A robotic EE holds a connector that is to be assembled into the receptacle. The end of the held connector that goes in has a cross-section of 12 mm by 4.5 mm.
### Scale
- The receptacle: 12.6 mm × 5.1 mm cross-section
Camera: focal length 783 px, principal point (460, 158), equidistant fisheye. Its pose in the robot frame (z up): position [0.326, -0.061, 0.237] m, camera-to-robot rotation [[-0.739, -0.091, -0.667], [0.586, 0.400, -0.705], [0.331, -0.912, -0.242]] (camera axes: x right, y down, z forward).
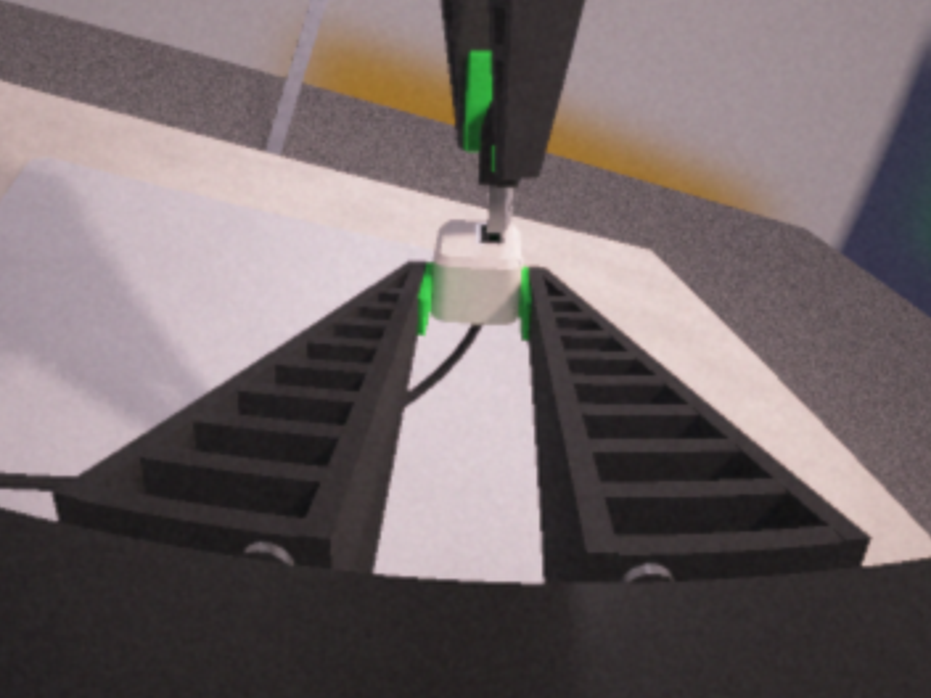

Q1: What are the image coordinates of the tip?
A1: (499, 226)

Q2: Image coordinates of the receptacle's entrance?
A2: (490, 233)

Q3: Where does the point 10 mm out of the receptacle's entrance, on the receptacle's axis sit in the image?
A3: (492, 194)

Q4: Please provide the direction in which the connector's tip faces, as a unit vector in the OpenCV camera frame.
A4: [-0.04, 0.98, 0.21]

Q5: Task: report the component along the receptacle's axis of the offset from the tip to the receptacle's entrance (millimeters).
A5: 0.5 mm

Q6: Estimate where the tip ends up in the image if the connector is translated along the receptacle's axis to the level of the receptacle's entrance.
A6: (499, 228)

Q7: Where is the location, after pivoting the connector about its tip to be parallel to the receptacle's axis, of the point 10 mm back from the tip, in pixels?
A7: (501, 188)

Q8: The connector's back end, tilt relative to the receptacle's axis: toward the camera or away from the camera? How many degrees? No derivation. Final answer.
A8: Away, 3°

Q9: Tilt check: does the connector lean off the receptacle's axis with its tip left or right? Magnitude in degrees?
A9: 0°

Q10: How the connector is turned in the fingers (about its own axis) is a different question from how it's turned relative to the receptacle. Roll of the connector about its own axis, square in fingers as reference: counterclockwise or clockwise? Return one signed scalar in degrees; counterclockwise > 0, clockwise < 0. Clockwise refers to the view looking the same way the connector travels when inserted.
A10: -32

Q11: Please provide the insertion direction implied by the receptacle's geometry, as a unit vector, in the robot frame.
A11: [-0.24, 0.17, -0.96]

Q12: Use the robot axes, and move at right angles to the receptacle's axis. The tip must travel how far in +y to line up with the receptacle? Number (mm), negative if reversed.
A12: 1.5

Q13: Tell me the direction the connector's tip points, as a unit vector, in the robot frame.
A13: [-0.20, 0.22, -0.96]

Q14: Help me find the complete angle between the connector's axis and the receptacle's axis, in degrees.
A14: 3°
